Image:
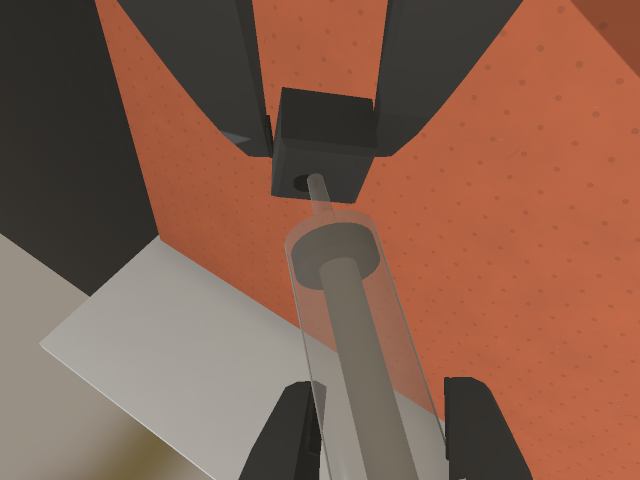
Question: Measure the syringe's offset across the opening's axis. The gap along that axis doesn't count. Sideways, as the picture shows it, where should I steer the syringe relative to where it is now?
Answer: Further left

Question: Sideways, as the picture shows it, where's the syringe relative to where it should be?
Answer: Too far right

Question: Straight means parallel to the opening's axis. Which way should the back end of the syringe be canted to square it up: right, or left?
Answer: It should be canted left.

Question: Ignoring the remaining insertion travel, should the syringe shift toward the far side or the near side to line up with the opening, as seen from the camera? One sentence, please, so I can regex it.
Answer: It should shift toward the far side.

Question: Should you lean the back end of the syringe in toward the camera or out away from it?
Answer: away
